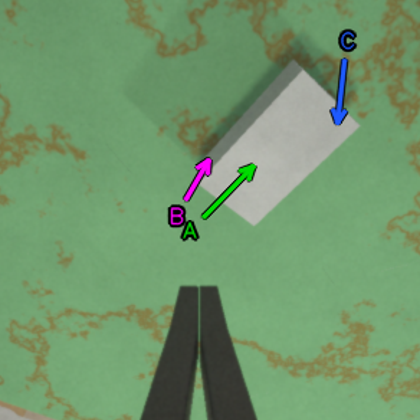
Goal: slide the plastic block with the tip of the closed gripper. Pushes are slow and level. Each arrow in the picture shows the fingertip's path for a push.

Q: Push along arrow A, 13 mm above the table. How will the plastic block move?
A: It slides along with almost no turn.
